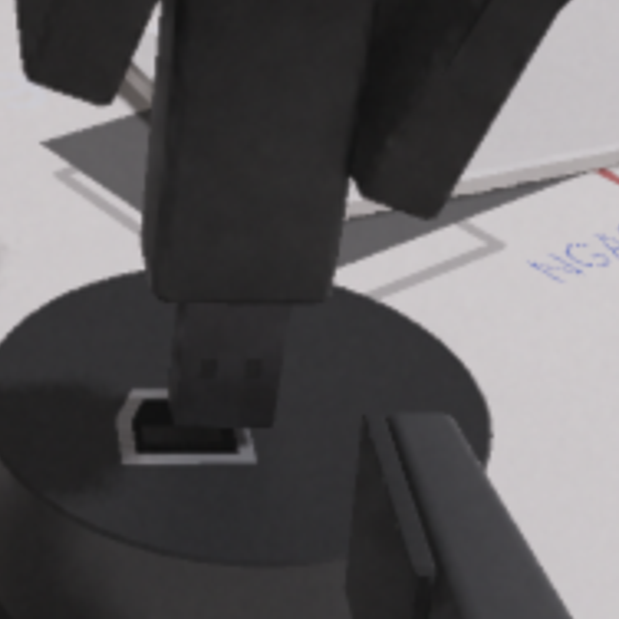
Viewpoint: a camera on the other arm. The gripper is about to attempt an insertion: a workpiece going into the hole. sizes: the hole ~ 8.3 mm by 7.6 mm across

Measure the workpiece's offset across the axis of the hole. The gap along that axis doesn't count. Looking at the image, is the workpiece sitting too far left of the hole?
No
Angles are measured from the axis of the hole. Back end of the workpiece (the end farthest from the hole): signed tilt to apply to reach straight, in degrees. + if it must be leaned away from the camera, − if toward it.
-2.7°
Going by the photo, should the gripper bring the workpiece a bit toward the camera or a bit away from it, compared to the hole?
A bit toward the camera, 1.4 mm.
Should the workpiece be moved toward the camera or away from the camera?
toward the camera
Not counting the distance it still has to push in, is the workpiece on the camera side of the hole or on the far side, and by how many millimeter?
On the far side, 1.4 mm.
